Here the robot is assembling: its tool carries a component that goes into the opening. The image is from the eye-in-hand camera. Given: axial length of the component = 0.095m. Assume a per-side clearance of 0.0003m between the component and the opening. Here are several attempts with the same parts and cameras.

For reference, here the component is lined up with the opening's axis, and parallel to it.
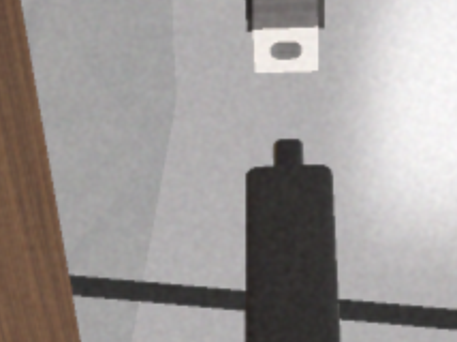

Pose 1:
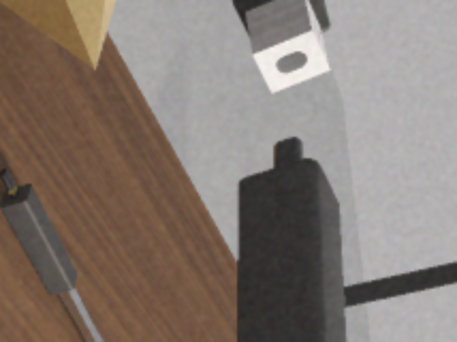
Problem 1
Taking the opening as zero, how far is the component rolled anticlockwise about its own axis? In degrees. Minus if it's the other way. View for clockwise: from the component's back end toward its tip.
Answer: 0
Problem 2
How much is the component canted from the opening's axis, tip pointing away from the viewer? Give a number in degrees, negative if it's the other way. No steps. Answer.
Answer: 0
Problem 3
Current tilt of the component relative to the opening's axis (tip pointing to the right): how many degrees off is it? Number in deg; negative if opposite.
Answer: 6
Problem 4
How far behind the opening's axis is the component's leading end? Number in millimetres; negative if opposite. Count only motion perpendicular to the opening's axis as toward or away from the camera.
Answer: -2.1

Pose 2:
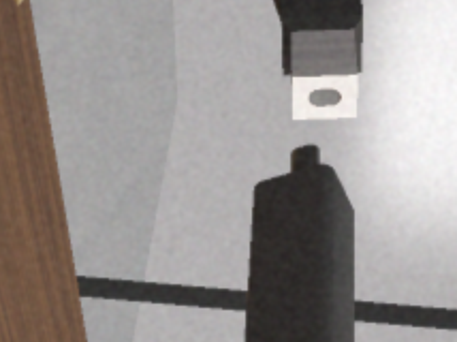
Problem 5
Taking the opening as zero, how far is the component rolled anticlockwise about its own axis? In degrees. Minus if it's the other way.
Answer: 21
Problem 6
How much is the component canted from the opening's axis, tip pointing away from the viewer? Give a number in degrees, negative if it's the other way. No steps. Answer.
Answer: 2
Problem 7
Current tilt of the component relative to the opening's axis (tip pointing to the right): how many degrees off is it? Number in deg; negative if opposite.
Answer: 2
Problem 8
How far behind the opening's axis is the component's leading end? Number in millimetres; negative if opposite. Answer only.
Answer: -2.8
